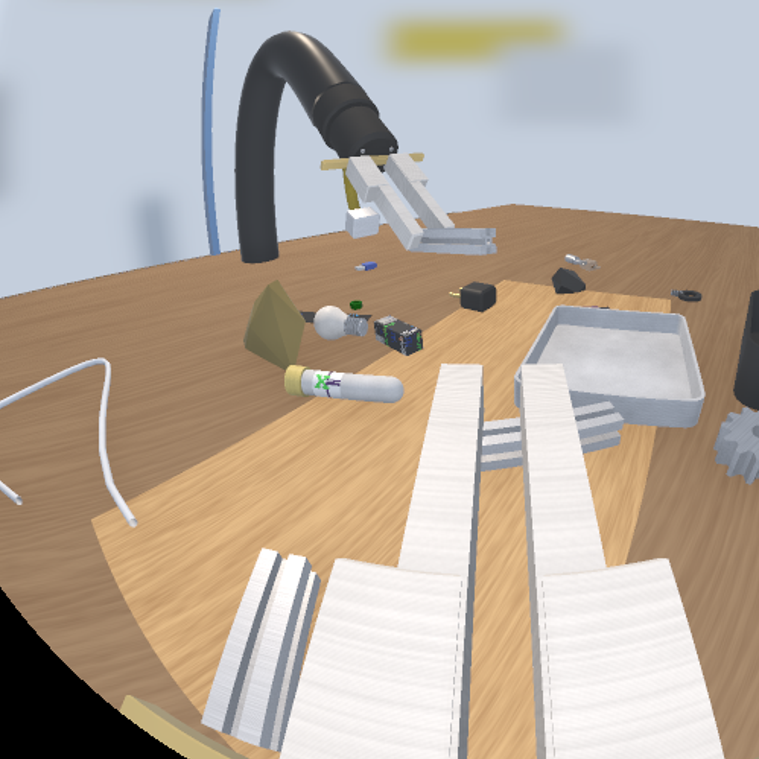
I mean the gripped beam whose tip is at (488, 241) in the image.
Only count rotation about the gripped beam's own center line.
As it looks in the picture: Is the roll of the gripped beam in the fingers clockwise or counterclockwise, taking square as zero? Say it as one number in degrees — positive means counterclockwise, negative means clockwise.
-8.1
